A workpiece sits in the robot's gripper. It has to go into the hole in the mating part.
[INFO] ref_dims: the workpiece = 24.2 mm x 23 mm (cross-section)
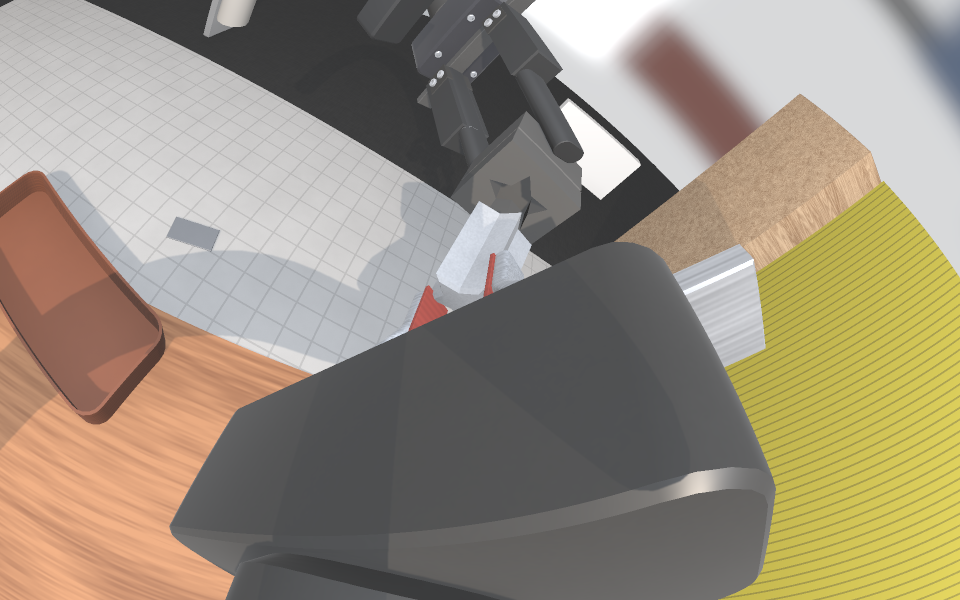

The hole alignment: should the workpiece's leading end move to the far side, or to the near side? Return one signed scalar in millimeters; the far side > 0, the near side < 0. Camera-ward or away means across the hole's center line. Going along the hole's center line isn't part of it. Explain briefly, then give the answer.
Leading end at (500, 225), hole at (514, 202)
Gap along the axis ≈ 25.0 mm
Pushed straight in, it lands at (512, 193)
Its miss has a component of 8.0 px to the near side
Scale that way ≈ 2.13 px/mm
Offset = 8.0 / 2.13 = 3.8 mm
Final answer: 3.8
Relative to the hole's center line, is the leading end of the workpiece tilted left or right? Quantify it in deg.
right, 6°
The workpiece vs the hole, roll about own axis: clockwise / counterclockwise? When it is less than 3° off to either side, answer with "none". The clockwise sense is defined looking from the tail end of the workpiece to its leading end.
clockwise
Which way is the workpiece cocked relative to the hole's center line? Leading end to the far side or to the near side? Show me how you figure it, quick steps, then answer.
Leading end at (500, 225)
30 mm back along its center line: (466, 291)
If it were straight, that would be at (481, 280)
The difference has a component of 18.4 px to the far side
At about 2.42 px/mm, that's 18.4 / 2.42 = 7.6 mm
Its tail end leans asin(7.6 / 30) = 15° that way, so its leading end points to the near side
Final answer: near side
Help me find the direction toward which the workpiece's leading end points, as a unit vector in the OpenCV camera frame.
[0.38, -0.78, 0.50]
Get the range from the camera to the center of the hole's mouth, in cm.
16.2 cm
